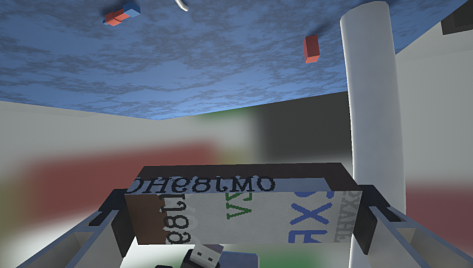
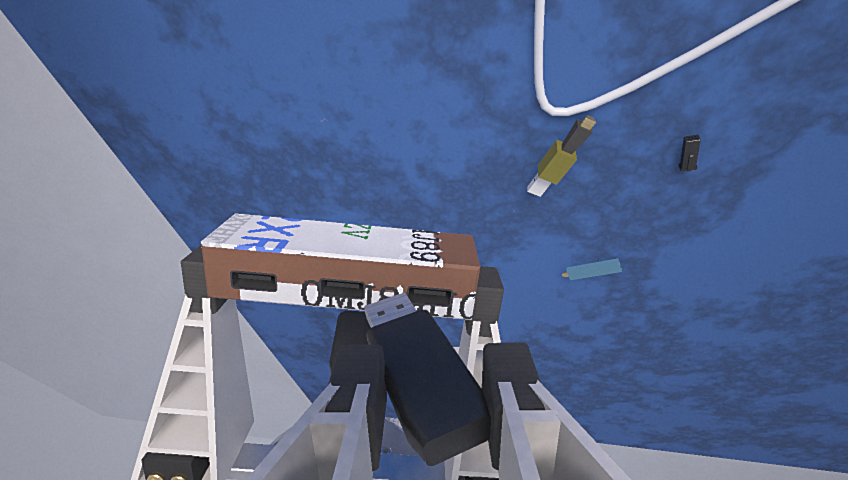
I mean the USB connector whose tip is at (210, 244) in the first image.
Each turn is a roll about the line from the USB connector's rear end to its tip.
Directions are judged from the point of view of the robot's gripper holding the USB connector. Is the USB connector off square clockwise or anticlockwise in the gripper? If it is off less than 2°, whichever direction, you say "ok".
Anticlockwise
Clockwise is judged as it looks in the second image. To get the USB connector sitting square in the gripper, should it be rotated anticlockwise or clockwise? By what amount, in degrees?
7° clockwise
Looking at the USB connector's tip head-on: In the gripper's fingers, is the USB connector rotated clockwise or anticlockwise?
Clockwise
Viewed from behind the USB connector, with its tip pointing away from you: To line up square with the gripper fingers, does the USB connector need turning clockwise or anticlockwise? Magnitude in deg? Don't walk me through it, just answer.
7° clockwise
